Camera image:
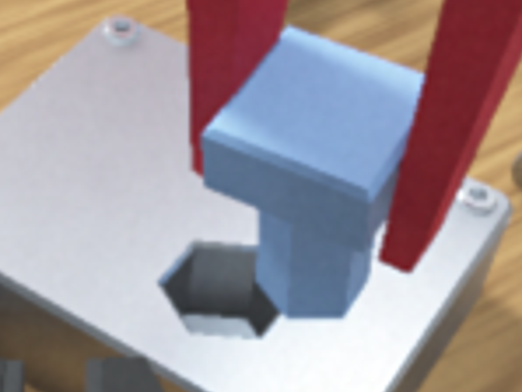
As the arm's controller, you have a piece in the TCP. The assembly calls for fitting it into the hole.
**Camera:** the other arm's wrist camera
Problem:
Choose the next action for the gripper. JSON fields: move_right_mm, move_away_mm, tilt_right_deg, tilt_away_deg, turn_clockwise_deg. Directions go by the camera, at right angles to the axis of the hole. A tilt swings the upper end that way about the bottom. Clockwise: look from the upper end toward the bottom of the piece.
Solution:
{"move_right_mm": -12.0, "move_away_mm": -3.9, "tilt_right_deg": 6, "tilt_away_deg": 4, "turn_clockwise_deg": 2}
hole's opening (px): (226, 288)
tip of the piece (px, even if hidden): (312, 282)
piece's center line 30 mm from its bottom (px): (324, 141)
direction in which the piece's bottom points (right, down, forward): [0.08, 0.64, 0.76]
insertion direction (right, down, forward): [-0.03, 0.67, 0.74]
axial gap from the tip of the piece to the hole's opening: 1 mm
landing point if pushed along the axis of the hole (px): (311, 286)
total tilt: 7 degrees
